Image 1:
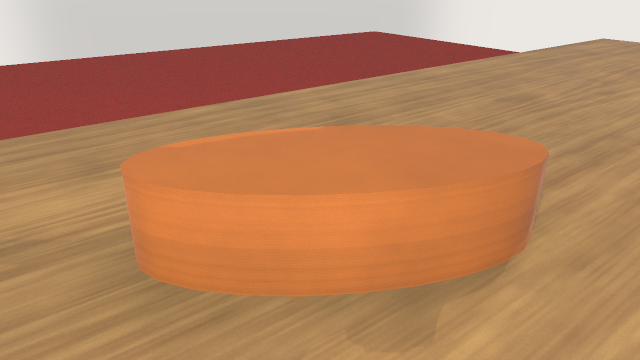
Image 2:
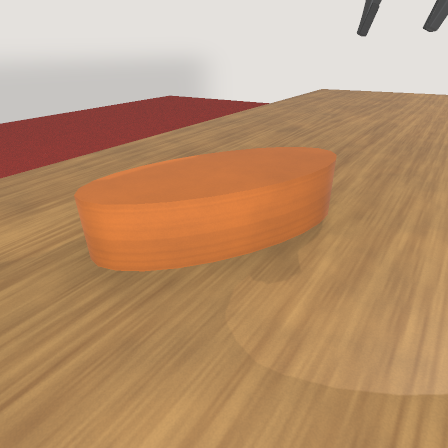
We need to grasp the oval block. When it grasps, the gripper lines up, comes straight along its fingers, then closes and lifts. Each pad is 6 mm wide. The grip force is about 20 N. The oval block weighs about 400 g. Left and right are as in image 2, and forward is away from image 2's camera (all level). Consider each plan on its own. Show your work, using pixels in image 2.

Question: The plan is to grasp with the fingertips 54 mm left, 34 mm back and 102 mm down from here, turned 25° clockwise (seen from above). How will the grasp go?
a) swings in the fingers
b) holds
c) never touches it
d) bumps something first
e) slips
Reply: Open fingertips: (311, 200) and (312, 168)
Their height above the table: 16 mm
Way in: a finger hits the oval block at (327, 167).
Answer: d

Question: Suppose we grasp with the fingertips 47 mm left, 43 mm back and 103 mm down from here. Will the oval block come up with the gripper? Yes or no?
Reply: Open fingertips: (304, 173) and (347, 208)
Their height above the table: 15 mm
Way in: clear.
The fingers overlap it by 25 mm from their tips.
They meet a corner or a slope.
That's too steep for friction to hold.
Answer: No

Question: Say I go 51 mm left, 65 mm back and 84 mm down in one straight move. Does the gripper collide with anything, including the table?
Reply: Path of the gripper's tip: (390, 33) to (329, 174)
Height above the table: 118 mm to 34 mm
After 109 mm, a finger hits the oval block at (309, 147).
Answer: Yes.

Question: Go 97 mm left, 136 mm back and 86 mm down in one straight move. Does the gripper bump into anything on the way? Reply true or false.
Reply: Path of the gripper's tip: (390, 33) to (277, 230)
Height above the table: 118 mm to 32 mm
After 166 mm, a finger hits the oval block at (278, 174).
Answer: true
